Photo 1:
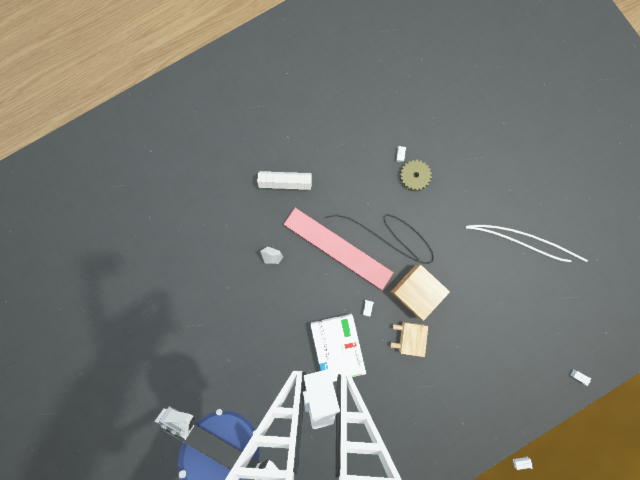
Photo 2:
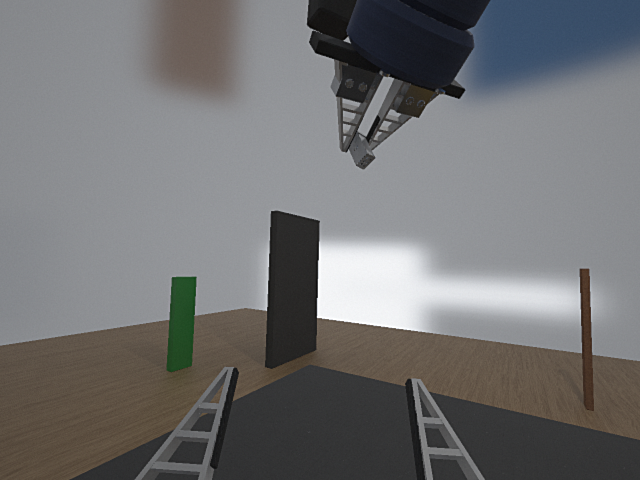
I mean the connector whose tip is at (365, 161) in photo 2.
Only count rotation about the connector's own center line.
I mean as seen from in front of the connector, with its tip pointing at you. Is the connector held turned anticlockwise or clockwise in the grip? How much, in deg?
clockwise, 17°
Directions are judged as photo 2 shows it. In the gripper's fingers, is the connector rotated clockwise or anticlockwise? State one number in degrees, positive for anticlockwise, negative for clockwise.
-17
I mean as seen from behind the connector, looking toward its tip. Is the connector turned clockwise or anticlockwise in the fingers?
anticlockwise
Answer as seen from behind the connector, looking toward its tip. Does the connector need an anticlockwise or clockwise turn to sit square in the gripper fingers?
clockwise
